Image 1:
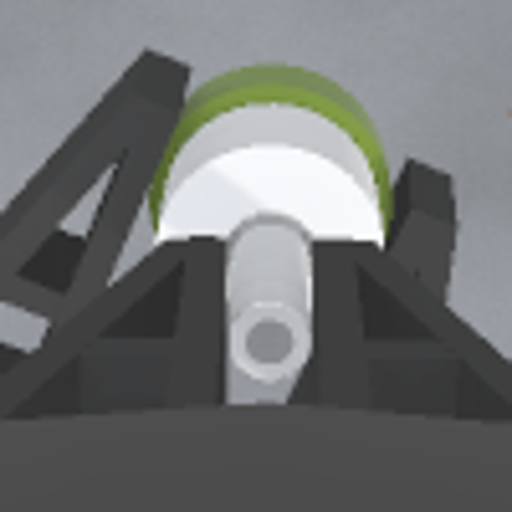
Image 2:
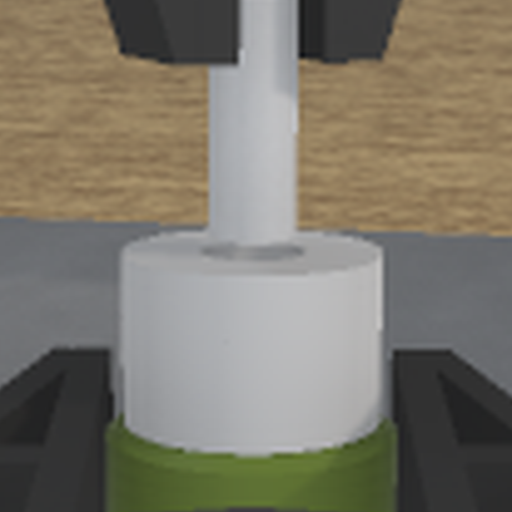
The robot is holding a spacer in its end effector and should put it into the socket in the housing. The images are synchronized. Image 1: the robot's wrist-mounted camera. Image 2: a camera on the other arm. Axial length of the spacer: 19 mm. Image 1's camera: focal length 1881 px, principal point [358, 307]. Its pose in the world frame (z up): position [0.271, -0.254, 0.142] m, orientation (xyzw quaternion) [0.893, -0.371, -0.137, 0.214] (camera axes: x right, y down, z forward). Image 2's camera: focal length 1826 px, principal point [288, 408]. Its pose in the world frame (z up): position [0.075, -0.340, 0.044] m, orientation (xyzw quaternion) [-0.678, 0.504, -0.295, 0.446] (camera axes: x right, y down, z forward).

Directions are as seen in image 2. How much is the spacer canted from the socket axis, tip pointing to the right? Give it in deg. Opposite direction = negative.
0
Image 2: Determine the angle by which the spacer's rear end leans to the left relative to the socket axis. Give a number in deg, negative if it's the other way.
0
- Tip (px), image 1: [270, 260]
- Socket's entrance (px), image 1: [270, 255]
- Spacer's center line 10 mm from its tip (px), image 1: [270, 301]
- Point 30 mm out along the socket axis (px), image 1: [268, 393]
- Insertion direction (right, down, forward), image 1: [-0.04, -0.37, 0.93]
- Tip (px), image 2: [252, 235]
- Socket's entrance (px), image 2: [252, 250]
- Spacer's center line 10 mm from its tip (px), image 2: [252, 107]
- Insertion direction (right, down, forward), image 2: [-0.01, 0.96, 0.27]
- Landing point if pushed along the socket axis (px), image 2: [252, 250]
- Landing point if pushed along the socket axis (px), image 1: [270, 255]
